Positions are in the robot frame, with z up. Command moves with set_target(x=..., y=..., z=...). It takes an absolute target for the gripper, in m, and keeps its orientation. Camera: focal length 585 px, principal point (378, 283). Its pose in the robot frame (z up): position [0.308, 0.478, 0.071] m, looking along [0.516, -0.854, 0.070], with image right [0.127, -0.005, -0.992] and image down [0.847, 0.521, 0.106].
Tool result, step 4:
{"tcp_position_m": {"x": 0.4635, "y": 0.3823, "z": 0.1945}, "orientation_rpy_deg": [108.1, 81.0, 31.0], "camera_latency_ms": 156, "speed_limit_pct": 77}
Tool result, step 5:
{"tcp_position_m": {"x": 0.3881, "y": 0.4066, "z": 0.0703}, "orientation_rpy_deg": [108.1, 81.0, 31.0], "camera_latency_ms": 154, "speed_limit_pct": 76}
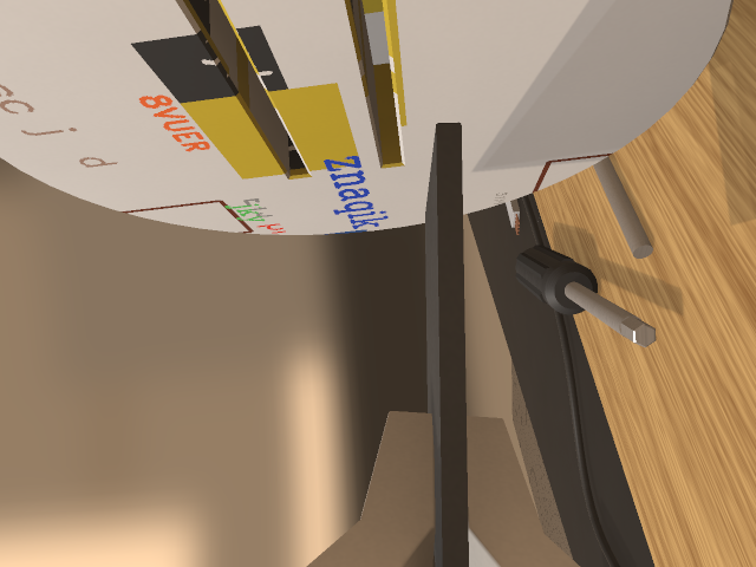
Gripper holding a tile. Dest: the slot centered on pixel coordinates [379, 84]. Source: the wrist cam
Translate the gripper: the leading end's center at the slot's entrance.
set_target(x=0.3710, y=0.4044, z=0.0782)
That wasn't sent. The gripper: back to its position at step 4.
set_target(x=0.4635, y=0.3823, z=0.1945)
